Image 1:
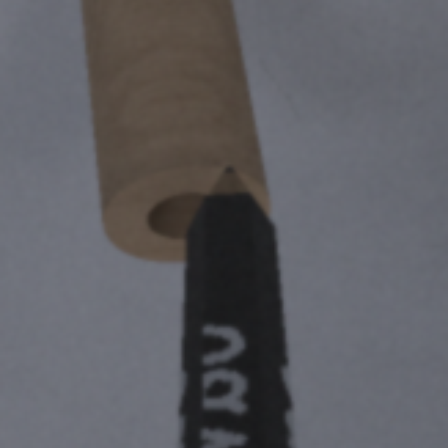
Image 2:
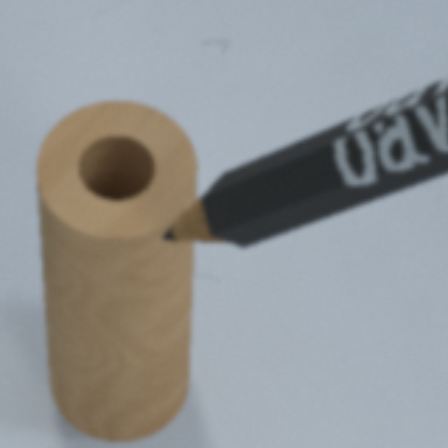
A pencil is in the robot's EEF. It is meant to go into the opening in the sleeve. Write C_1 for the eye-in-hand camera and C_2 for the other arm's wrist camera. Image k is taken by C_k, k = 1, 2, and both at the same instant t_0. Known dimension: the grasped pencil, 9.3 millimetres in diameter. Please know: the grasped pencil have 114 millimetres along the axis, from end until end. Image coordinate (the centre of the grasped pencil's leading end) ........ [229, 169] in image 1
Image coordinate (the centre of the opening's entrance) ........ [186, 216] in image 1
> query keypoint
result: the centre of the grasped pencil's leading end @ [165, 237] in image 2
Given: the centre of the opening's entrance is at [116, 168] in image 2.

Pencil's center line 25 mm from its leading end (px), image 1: [231, 267]
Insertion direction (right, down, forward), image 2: [0.04, 0.55, 0.83]

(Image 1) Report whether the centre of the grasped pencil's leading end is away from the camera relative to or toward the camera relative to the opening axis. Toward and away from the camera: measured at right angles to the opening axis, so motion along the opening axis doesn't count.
Toward

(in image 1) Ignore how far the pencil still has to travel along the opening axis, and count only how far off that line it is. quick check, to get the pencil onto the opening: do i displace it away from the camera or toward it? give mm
away from the camera, 11.5 mm
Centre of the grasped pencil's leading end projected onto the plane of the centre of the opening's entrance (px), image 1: [226, 153]
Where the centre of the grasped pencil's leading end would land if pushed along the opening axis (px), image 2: [165, 246]
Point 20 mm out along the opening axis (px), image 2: [115, 80]
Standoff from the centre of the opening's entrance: 2.3 mm

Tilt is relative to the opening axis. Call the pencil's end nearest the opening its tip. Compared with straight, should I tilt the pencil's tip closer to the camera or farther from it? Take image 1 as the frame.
Closer to the camera.
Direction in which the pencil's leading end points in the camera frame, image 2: [-0.44, 0.25, 0.86]
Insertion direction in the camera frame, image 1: [-0.09, -0.73, 0.68]

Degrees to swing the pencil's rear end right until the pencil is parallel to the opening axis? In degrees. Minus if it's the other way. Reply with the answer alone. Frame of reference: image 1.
4
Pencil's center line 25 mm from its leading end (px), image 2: [273, 194]

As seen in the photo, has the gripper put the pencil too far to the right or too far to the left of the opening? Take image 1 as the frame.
It has put it too far to the right.

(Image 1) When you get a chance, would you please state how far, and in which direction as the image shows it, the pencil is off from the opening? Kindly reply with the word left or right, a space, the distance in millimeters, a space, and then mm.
right 5.7 mm
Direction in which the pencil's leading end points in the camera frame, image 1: [0.06, -0.26, 0.96]
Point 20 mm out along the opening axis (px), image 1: [208, 365]
